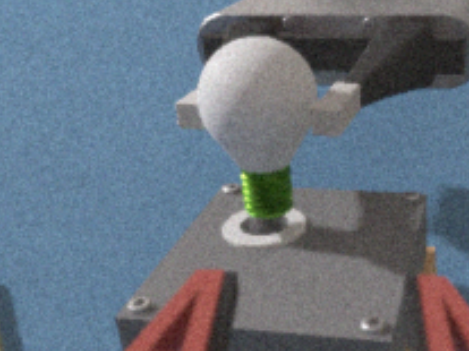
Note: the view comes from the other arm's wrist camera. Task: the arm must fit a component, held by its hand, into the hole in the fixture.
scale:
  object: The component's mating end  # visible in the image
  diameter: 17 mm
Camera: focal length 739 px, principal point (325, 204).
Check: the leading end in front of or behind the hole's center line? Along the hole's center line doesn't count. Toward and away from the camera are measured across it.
In front

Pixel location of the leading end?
(269, 208)

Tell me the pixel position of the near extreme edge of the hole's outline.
(265, 235)

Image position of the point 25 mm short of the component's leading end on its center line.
(262, 139)

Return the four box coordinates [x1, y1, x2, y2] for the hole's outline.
[239, 212, 289, 236]

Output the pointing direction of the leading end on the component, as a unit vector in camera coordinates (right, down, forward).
[0.06, 0.90, 0.44]

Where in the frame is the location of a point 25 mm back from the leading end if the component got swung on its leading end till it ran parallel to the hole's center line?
(262, 139)

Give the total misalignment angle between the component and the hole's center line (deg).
0
